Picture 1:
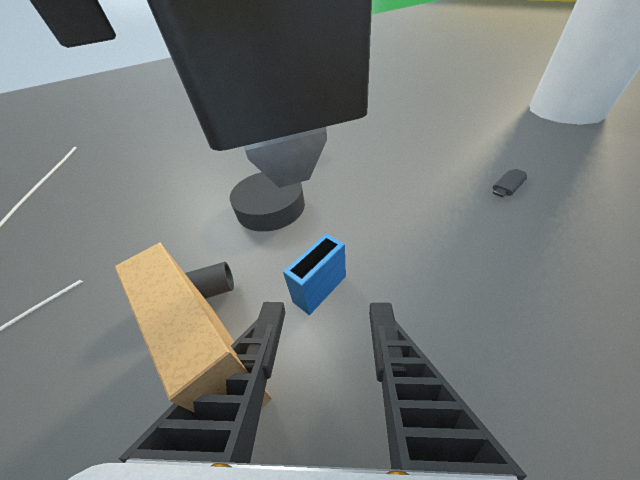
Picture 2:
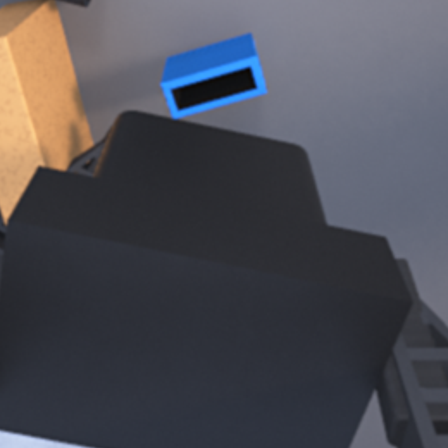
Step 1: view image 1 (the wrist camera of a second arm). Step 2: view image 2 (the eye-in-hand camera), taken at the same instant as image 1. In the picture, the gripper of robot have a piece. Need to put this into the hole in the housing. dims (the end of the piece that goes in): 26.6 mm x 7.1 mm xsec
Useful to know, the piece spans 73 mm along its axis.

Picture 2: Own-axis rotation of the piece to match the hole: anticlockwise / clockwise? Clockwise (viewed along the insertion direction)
anticlockwise

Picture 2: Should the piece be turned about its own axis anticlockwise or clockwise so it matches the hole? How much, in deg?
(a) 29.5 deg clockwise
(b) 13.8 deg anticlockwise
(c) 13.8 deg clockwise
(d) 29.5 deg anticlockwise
d

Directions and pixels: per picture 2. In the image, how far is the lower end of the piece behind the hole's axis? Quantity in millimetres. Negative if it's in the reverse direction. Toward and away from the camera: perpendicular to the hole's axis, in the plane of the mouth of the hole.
+0.3

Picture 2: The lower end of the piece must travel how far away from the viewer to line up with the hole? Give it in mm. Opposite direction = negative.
-0.3

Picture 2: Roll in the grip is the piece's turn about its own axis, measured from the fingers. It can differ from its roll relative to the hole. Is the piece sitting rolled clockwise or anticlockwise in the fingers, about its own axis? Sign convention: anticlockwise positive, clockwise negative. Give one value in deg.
-13.2

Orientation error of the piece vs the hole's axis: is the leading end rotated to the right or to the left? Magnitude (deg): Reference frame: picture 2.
right, 0.6 deg

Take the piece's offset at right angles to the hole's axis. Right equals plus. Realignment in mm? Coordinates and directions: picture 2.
3.6 mm

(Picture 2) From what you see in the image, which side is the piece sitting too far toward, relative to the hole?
The left

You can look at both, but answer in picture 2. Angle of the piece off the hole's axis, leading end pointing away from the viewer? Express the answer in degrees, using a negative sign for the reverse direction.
-1.0
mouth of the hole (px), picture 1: (314, 257)
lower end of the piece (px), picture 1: (293, 181)
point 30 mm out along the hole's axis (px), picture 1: (307, 212)
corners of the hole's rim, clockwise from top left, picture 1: (289, 270), (326, 237), (338, 244), (301, 279)
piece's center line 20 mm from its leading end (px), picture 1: (283, 129)
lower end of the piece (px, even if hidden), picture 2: (199, 152)
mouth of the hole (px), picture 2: (213, 88)
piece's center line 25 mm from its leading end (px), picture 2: (195, 203)
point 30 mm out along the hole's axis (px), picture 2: (213, 125)
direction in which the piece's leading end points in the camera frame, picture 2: [0.05, -0.38, 0.92]
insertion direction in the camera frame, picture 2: [0.04, -0.37, 0.93]
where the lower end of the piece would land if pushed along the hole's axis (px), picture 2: (202, 89)
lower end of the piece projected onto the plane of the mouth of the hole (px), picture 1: (308, 260)
